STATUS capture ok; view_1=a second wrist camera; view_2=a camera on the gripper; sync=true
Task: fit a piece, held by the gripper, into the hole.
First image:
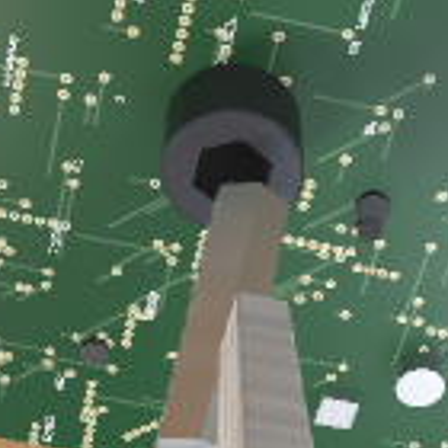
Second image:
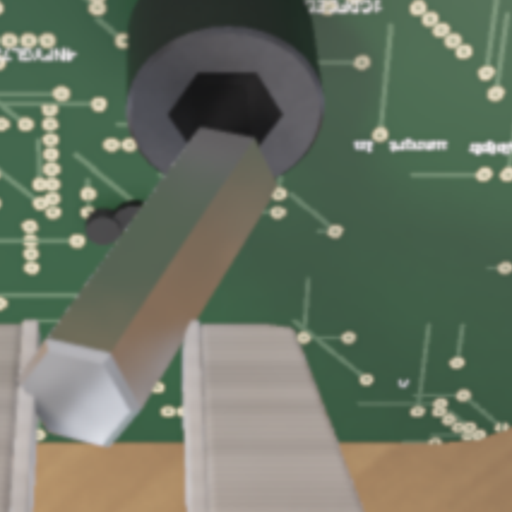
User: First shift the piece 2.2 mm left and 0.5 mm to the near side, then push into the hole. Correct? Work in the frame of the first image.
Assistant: No. Tilt the piece's back end 10.4 deg right and 18.9 deg to the near side, pivoting on its tip. Then make that move, and guide it straight in.
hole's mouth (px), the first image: (232, 174)
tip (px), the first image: (251, 202)
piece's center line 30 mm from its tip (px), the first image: (198, 439)
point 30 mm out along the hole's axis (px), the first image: (230, 341)
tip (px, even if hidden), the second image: (226, 172)
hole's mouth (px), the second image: (225, 114)
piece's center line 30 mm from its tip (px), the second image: (90, 375)
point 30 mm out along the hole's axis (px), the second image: (241, 356)
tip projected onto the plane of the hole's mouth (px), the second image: (224, 137)
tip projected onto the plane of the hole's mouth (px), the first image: (251, 178)
